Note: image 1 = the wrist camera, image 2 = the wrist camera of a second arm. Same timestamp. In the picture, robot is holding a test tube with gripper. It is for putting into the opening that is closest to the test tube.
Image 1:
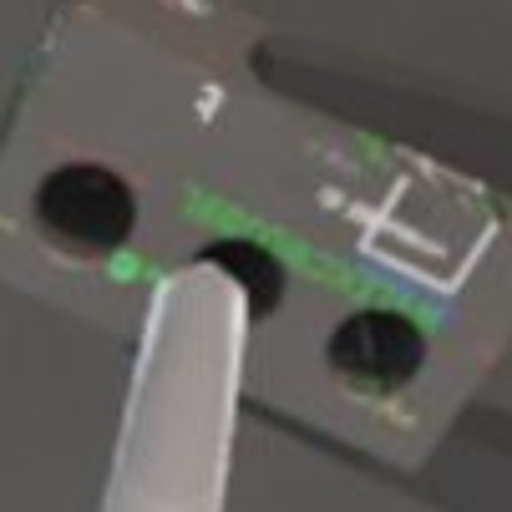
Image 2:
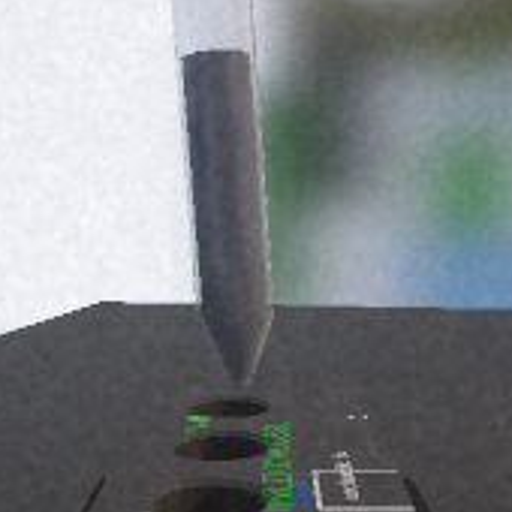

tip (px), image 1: (205, 273)
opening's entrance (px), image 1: (233, 287)
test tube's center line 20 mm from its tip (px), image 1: (190, 357)
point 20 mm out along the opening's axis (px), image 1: (241, 365)
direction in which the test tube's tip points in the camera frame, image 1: [0.11, -0.53, 0.84]
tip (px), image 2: (240, 385)
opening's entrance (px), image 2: (220, 444)
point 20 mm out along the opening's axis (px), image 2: (217, 284)
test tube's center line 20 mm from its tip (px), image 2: (228, 227)
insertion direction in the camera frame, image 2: [0.00, 0.97, 0.26]
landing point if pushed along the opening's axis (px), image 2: (241, 432)
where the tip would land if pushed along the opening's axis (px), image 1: (204, 250)
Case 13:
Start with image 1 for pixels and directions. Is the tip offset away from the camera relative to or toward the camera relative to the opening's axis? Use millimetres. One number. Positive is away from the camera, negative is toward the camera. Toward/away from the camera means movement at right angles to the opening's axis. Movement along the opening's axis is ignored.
-5.0
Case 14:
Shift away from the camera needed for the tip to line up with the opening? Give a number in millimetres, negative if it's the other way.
+5.0
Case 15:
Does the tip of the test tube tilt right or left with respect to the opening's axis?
right
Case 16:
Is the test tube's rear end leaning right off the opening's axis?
no
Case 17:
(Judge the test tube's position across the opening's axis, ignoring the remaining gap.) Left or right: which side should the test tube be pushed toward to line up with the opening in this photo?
right
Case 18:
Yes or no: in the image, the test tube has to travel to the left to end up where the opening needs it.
No
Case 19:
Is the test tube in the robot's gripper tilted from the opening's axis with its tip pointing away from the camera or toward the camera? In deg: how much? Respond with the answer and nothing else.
0.9° toward
